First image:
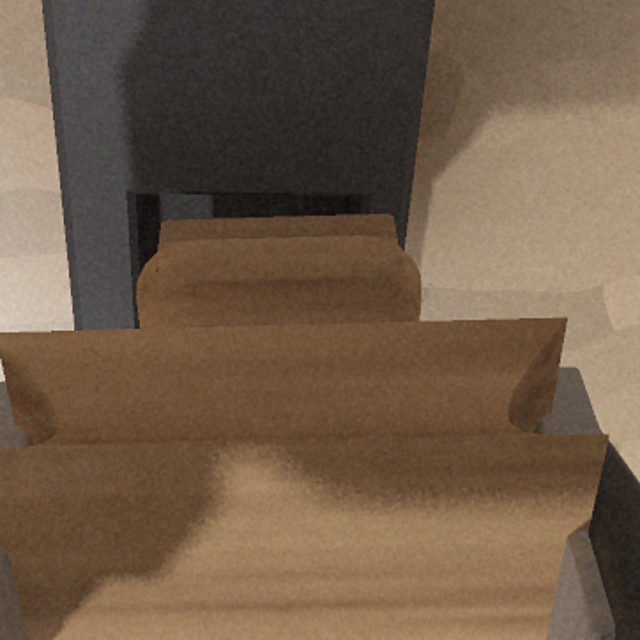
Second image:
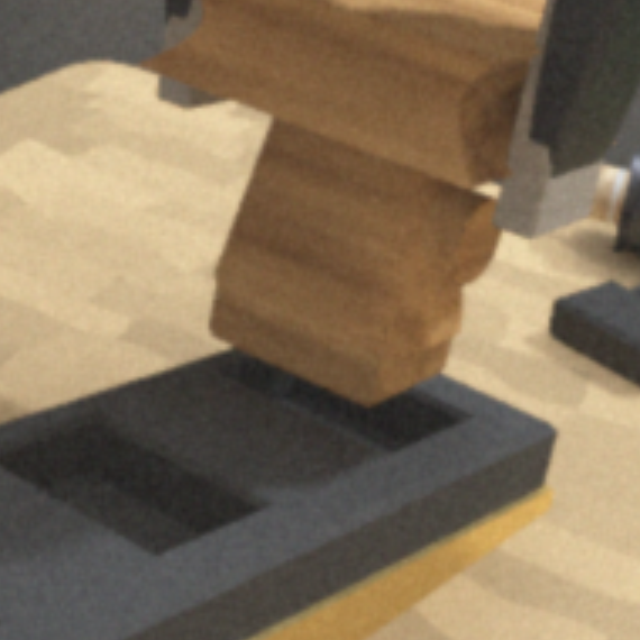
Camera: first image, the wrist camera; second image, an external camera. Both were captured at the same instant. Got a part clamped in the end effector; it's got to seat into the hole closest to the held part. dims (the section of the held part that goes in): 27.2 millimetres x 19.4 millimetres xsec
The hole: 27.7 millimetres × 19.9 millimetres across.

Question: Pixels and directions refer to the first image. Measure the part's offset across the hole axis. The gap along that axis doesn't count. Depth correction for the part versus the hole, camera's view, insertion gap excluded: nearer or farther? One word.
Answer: farther

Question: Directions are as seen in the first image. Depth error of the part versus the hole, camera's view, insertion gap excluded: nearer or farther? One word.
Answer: nearer

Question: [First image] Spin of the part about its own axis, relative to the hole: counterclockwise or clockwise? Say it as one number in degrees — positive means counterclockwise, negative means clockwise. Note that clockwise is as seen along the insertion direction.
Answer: 3

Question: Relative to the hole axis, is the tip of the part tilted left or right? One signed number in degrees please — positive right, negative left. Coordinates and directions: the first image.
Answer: 0
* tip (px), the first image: (278, 282)
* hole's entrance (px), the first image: (247, 268)
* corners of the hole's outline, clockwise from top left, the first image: (134, 197), (362, 201), (350, 334), (142, 330)
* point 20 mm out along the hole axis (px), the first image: (246, 365)
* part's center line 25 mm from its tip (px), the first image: (281, 412)
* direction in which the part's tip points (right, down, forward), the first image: [0.00, -0.64, 0.77]
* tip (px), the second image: (325, 355)
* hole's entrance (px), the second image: (345, 393)
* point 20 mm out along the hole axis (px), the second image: (374, 259)
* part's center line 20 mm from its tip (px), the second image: (353, 220)
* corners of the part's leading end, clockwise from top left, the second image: (212, 337), (287, 309), (438, 373), (367, 406)
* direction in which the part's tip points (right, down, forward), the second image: [-0.17, 0.89, 0.41]
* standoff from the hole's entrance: 4.4 mm
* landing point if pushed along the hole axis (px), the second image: (319, 384)
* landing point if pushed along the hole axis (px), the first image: (278, 262)
